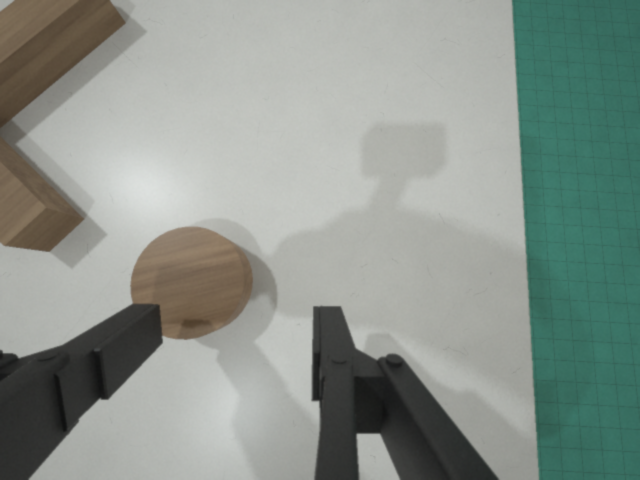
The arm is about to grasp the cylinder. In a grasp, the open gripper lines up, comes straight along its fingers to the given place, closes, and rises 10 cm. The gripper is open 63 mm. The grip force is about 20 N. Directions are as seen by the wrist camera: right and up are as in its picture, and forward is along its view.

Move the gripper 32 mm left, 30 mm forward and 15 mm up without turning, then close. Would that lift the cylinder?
Yes

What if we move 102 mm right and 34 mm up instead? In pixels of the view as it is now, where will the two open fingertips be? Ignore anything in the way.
(406, 243) and (554, 245)

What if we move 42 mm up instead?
(162, 224) and (312, 226)

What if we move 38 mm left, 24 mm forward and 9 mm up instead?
(111, 291) and (237, 292)

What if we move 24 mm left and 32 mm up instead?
(104, 246) and (255, 248)

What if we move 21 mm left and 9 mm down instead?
(112, 346) and (263, 347)

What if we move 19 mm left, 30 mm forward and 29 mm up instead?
(155, 252) and (277, 254)
